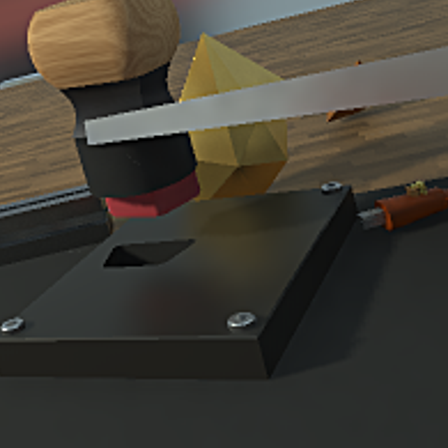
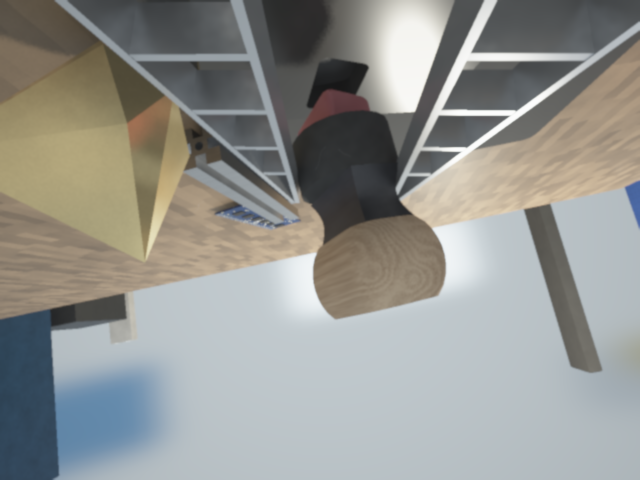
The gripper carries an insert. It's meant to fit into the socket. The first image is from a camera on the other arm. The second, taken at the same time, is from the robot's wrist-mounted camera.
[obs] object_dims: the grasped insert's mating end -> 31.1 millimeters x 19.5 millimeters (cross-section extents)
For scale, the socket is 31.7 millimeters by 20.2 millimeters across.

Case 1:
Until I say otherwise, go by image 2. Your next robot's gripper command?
Tilt the insert's tail end 3° left, pivoting on its tip. Twist it 11° counterclockwise, as seen from its tail end. Move the insert 4 mm right and 6 mm to the far side. Then slide it straight in.
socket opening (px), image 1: [144, 253]
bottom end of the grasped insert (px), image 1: [150, 205]
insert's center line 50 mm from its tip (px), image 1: [110, 62]
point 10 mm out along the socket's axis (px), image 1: [136, 225]
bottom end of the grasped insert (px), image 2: [332, 114]
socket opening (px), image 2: [337, 84]
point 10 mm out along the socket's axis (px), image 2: [342, 108]
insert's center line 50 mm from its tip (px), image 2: [366, 244]
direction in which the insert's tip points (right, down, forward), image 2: [-0.23, -0.96, 0.18]
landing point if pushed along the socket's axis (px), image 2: [324, 79]
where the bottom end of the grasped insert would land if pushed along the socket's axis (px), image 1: [161, 246]
